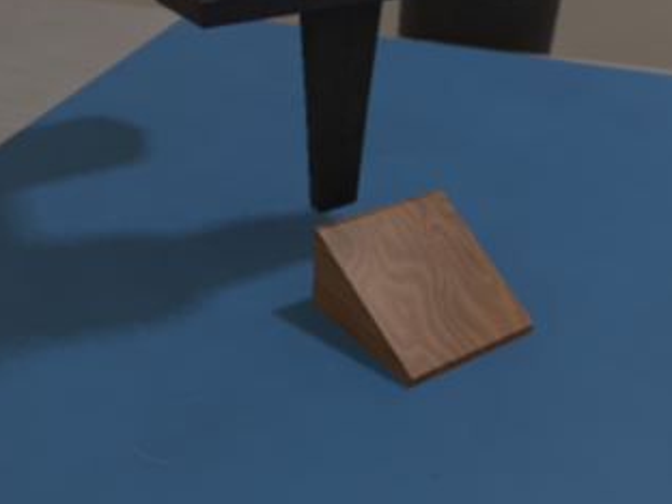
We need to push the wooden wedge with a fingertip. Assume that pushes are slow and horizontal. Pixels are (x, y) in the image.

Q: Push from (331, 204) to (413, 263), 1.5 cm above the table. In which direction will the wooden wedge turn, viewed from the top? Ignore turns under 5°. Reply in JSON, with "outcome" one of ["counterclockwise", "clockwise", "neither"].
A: {"outcome": "neither"}

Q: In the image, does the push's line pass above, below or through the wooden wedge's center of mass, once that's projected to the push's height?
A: Through it

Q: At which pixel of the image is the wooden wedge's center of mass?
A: (410, 282)

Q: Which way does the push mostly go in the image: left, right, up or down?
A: right
